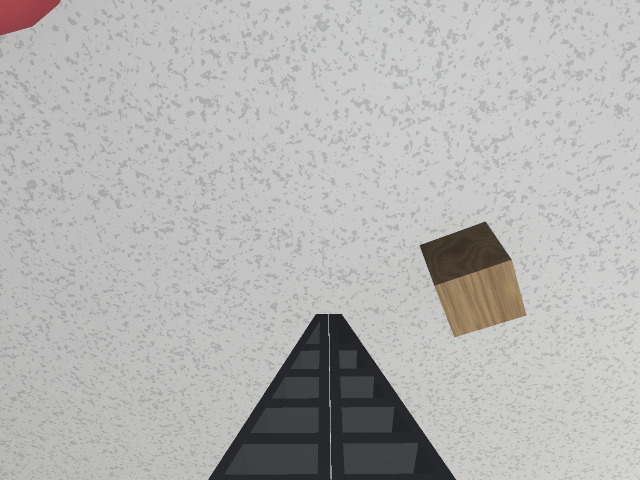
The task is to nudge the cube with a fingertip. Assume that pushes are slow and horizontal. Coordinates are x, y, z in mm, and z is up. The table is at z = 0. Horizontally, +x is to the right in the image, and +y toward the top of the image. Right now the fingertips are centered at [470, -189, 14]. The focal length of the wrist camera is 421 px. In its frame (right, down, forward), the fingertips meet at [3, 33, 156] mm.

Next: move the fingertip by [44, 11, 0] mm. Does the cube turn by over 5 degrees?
Yes
